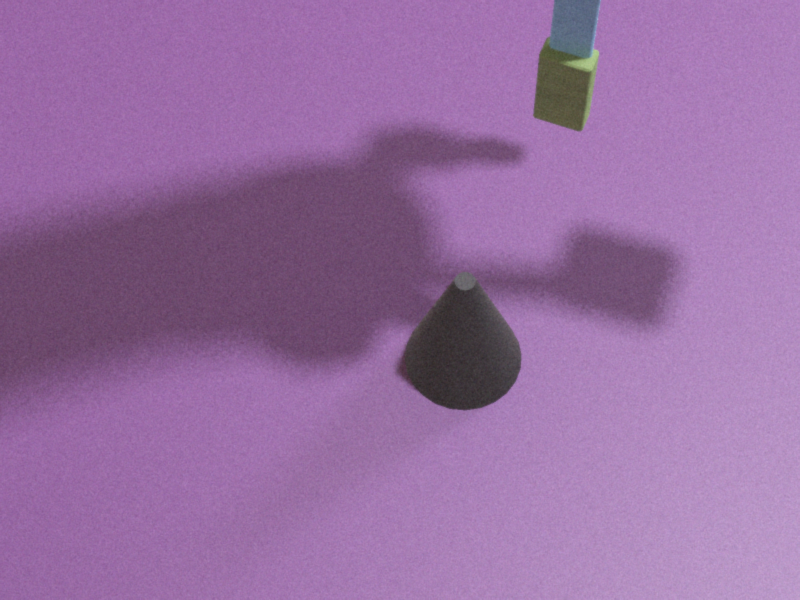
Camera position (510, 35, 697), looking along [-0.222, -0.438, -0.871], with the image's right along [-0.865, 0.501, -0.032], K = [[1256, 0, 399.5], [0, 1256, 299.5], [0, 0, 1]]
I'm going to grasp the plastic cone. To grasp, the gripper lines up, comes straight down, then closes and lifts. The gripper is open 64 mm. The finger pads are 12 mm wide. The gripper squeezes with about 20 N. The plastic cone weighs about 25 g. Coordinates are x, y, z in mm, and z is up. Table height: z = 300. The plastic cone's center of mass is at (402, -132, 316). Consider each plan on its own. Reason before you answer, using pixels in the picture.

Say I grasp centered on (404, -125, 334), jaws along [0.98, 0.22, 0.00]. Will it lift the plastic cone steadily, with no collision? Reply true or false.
Open fingertips: (398, 391) and (539, 271)
Their height above the table: 34 mm
Way in: clear.
The fingers overlap it by 19 mm from their tips.
Width at the pads: 18 mm
Once gripped, the pads press on it about 20° from head-on.
Weight: about 25 g
Center of mass: (463, 336), 5 mm horizontally from the middle of where it's gripped
The pads can hold that.
Answer: true

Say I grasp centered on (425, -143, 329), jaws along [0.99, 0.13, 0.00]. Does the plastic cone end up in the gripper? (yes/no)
Open fingertips: (308, 379) and (461, 273)
Their height above the table: 29 mm
Way in: clear.
The fingers overlap it by 11 mm from their tips.
They only catch its edge, so the first finger pushes it aside.
Answer: no
